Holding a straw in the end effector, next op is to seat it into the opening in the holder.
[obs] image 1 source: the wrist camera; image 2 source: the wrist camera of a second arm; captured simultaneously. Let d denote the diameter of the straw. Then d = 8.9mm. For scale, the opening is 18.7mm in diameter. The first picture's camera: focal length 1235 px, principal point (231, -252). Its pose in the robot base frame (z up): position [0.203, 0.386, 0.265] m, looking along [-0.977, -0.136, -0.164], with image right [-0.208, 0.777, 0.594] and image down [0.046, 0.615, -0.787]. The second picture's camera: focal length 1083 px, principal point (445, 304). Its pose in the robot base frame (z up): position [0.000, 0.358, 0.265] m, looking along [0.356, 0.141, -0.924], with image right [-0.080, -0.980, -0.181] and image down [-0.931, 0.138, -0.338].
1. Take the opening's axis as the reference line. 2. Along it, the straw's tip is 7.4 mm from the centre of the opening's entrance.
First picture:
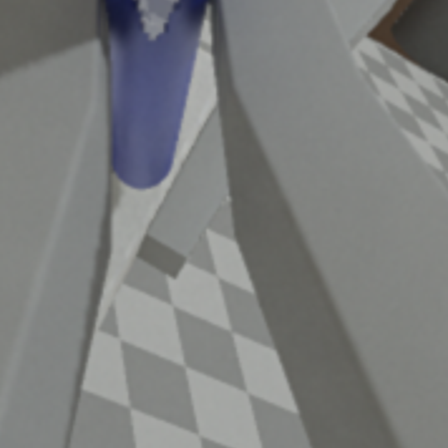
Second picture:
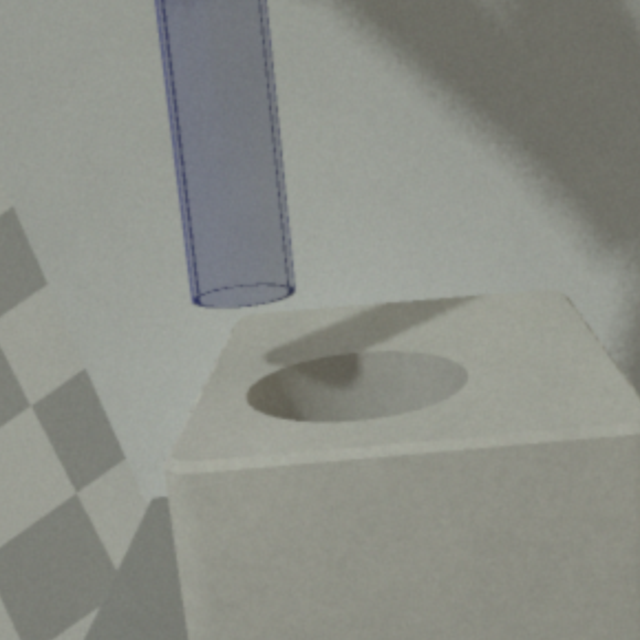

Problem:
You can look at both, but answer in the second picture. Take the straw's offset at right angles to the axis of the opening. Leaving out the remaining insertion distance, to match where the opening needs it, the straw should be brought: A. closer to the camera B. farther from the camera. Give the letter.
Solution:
A
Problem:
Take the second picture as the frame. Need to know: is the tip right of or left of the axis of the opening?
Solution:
left
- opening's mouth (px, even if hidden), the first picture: (102, 109)
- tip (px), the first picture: (142, 157)
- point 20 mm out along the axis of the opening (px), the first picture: (101, 79)
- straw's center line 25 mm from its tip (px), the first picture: (145, 122)
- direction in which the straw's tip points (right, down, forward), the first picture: [-0.08, 0.46, 0.88]
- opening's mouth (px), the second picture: (357, 383)
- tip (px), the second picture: (244, 295)
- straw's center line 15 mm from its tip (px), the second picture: (224, 119)
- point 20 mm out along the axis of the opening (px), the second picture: (335, 145)
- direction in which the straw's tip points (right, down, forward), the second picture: [0.06, 0.97, 0.24]
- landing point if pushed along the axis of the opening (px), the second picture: (253, 377)
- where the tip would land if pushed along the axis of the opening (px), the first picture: (141, 165)
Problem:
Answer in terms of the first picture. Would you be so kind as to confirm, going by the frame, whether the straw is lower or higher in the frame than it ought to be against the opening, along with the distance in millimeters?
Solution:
Lower, 8.0 mm
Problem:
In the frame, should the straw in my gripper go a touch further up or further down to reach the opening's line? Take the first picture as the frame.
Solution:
up
